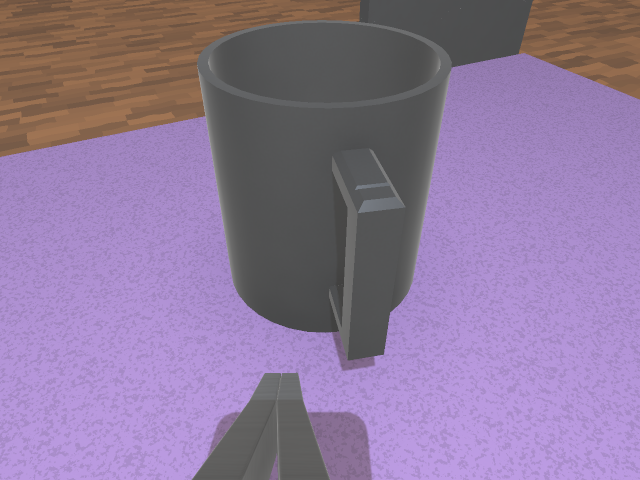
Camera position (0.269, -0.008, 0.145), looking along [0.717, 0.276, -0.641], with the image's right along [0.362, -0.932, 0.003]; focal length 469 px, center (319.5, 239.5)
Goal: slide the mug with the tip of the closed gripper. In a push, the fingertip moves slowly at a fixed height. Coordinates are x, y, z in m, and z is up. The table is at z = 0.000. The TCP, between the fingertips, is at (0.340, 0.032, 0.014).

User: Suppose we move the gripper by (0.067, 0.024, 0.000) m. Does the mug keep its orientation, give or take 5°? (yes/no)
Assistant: no

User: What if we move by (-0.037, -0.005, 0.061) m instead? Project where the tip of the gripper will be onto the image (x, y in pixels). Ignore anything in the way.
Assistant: (194, 390)

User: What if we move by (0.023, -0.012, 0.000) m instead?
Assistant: (341, 351)

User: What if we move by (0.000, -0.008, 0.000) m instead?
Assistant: (305, 406)

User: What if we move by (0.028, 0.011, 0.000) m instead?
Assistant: (287, 321)
